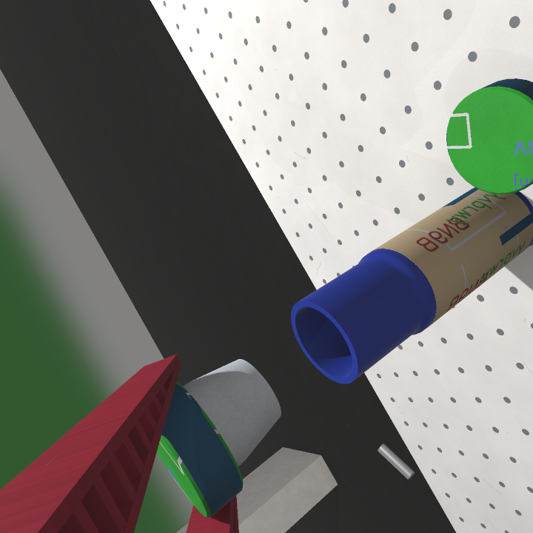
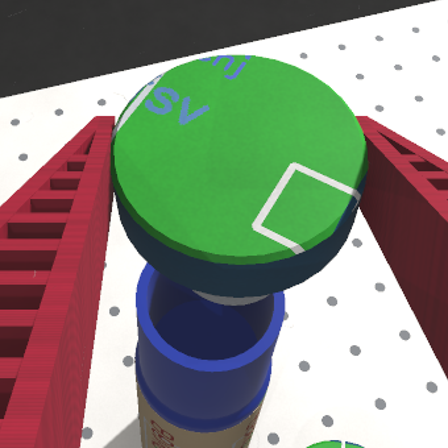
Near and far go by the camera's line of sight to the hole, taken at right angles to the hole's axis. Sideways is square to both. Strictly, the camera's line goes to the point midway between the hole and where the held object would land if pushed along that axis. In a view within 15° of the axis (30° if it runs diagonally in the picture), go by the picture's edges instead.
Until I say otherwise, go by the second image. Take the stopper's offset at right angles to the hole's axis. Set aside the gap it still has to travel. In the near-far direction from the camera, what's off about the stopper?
It's too near the camera.
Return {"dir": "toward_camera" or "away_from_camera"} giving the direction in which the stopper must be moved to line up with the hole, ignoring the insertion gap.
{"dir": "away_from_camera"}
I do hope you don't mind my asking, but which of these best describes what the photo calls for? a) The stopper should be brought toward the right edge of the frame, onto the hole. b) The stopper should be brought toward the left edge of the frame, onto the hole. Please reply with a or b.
b
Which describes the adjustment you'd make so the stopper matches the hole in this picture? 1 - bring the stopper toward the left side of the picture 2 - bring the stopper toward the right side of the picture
1
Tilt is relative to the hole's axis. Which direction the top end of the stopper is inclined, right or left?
It is inclined to the left.
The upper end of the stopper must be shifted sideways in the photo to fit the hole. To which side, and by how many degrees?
Right, 3°
